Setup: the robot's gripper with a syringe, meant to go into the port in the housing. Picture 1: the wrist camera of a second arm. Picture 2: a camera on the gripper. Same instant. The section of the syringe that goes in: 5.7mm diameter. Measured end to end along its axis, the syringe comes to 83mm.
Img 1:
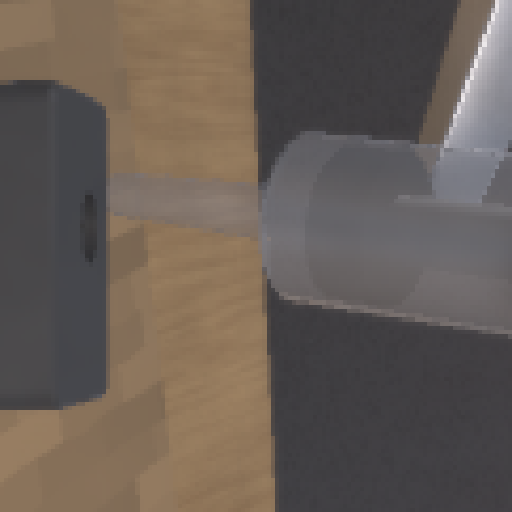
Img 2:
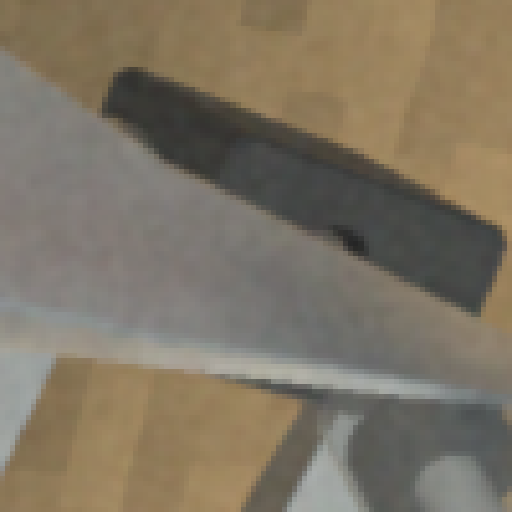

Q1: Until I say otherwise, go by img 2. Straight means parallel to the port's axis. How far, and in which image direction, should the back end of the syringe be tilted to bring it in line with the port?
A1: 4° to the right
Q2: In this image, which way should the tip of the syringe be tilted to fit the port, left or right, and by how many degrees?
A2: Left, 4 degrees
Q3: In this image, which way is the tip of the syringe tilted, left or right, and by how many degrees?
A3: Right, 4 degrees
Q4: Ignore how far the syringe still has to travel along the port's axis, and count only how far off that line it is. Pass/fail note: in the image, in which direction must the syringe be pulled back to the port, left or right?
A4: Right
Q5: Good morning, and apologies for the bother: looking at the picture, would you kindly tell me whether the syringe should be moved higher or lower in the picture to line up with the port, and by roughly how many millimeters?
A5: Lower, by 2.9 mm
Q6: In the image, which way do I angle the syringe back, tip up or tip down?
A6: Tip down
